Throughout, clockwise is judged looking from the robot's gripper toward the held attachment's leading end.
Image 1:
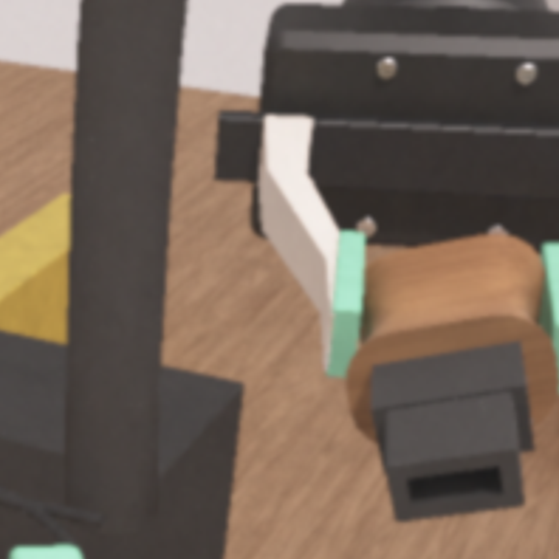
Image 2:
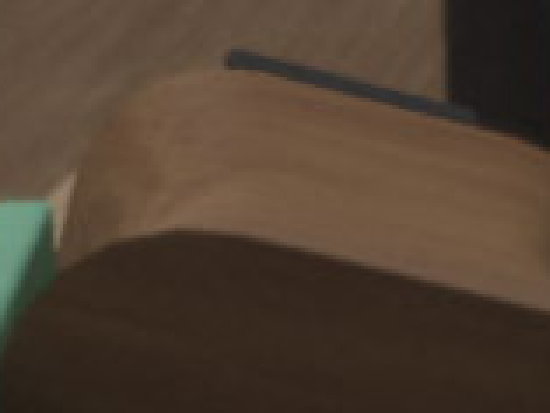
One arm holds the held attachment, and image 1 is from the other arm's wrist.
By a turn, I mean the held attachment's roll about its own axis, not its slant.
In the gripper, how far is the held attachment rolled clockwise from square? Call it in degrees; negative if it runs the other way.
16

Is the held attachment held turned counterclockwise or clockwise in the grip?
clockwise
